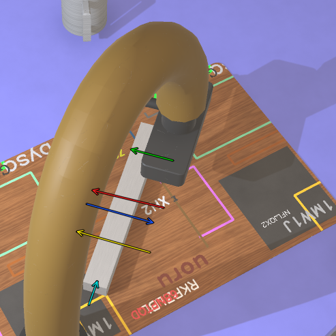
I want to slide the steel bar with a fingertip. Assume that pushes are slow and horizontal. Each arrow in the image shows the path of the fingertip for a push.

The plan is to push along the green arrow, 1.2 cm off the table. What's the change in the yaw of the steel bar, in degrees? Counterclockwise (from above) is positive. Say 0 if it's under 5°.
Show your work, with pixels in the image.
The push goes from [173, 160] to [131, 149].
In the image, it goes mostly left.
The center of mass is at [124, 204].
The push's line passes above the center of mass.
Pushing left, above the center of mass, turns it counterclockwise.
Answer: 14
